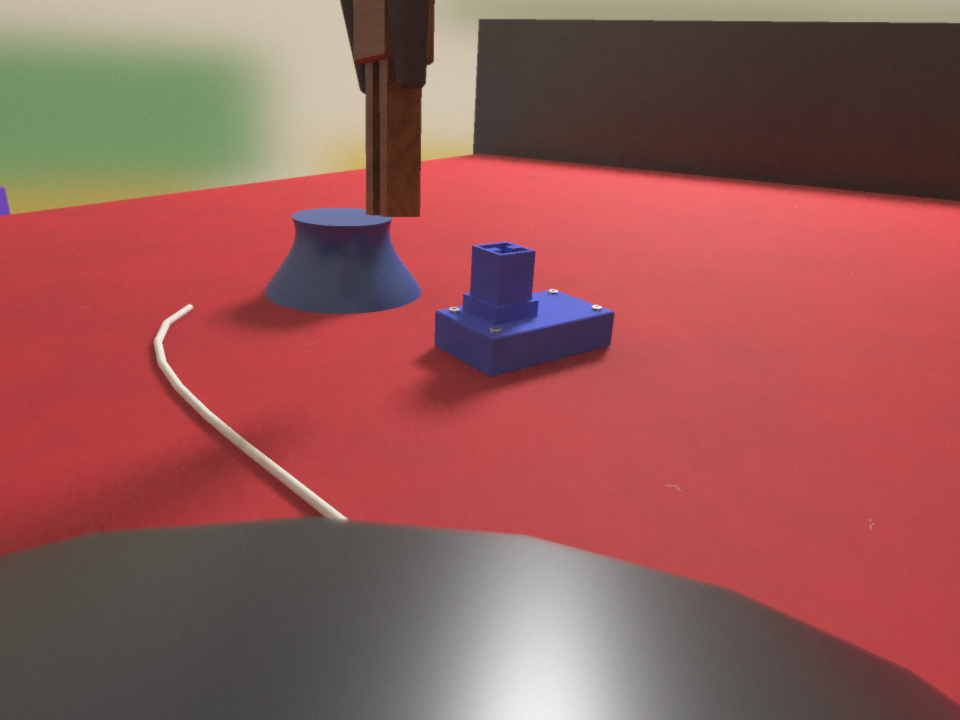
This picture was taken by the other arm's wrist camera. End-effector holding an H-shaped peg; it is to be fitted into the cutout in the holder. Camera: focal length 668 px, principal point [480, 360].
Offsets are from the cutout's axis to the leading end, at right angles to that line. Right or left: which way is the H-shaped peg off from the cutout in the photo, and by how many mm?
Left, 42.6 mm

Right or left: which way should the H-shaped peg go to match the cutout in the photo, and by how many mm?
Right, 42.6 mm

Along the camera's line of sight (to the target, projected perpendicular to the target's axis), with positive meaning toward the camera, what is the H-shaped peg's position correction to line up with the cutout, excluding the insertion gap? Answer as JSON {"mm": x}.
{"mm": -11.2}

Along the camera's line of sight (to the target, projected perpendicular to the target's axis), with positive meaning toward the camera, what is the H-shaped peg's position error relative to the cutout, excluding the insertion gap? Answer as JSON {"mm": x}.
{"mm": 11.2}

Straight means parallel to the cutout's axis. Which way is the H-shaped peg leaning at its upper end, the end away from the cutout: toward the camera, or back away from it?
Back away from it

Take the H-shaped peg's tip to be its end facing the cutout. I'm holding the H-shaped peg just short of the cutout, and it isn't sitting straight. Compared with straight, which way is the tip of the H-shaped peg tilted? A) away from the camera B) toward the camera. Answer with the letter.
B

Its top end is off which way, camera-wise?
Away from the camera.
